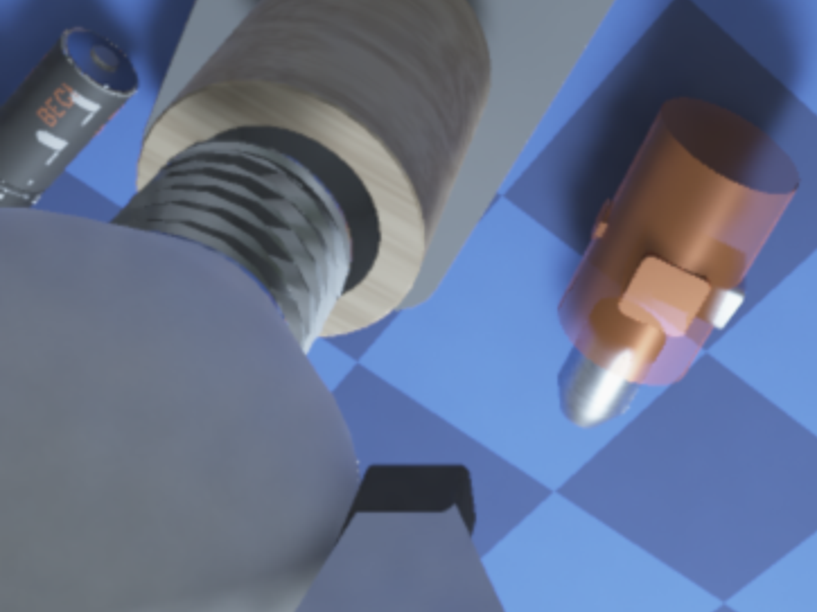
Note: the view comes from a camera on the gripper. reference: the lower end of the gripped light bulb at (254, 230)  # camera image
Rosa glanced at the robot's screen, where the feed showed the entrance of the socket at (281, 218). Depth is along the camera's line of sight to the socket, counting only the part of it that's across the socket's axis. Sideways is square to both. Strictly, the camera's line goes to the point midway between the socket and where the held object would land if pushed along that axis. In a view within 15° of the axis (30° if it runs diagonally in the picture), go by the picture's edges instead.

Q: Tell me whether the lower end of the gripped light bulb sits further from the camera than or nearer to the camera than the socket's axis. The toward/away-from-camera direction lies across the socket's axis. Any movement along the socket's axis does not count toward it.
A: Nearer
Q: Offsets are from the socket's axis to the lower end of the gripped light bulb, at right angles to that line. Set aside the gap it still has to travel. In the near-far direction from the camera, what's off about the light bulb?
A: It's too near the camera.
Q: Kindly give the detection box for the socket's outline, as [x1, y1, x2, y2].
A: [179, 125, 380, 303]
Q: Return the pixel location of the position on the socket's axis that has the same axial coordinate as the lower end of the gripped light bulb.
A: (253, 264)
